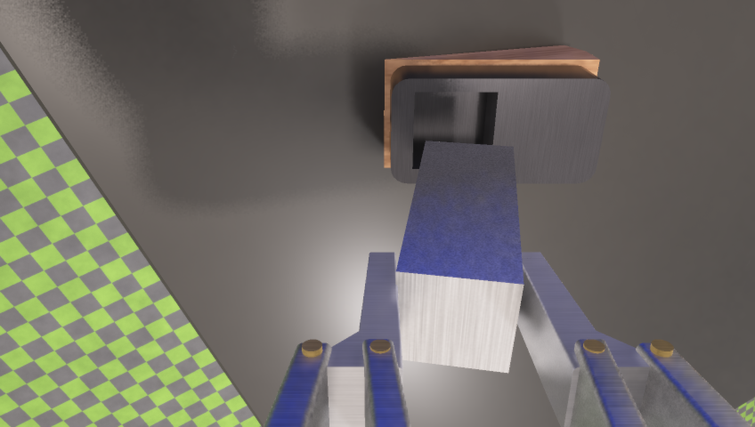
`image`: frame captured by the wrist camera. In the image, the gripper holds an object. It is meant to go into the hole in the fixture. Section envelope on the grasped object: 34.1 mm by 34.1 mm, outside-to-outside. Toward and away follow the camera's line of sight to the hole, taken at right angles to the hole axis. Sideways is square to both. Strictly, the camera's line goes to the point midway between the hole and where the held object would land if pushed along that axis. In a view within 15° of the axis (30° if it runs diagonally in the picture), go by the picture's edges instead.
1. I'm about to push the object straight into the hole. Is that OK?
No. Tilt the object's back end 11° right, pivoting on its tip. Shift the object 2.4 mm right and 6.2 mm toward the camera. Then slide it straight in.
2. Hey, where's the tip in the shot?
[465, 181]
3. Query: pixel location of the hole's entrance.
[453, 131]
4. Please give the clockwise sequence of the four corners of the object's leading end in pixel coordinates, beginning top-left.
[425, 140], [513, 146], [503, 219], [422, 212]
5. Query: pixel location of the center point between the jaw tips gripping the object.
[453, 279]
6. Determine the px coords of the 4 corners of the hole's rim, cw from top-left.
[414, 91], [498, 91], [490, 169], [412, 169]
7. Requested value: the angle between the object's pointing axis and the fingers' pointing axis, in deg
14°
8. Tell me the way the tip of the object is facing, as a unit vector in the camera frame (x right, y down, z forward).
[0.17, -0.54, 0.83]
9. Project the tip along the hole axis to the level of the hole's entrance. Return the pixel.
[453, 145]
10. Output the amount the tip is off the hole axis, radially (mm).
6.7 mm
